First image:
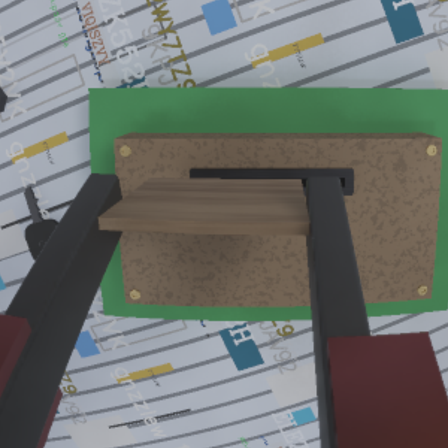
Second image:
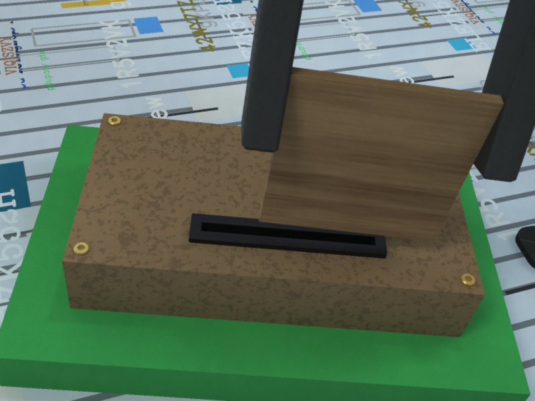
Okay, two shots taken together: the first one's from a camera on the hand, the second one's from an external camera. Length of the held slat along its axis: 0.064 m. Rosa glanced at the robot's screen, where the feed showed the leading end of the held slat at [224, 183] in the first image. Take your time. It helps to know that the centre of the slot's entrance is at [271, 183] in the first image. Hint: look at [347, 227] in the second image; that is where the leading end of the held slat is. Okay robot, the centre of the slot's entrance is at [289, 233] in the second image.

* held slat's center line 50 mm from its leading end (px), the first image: [207, 215]
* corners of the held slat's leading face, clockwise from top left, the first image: [151, 177], [301, 179], [301, 188], [151, 186]
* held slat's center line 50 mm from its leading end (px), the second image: [385, 121]
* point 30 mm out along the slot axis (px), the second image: [301, 176]
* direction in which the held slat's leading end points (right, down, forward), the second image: [-0.15, 0.69, 0.71]
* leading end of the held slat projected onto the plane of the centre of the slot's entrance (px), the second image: [343, 241]
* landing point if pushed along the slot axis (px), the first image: [226, 179]
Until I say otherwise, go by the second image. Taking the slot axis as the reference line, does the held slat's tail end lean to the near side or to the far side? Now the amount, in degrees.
far side, 1.0°
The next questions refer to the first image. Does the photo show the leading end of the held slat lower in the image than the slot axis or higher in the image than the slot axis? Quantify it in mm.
higher, 2 mm
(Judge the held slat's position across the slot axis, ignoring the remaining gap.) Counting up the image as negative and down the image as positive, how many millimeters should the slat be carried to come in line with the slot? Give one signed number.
+2 mm
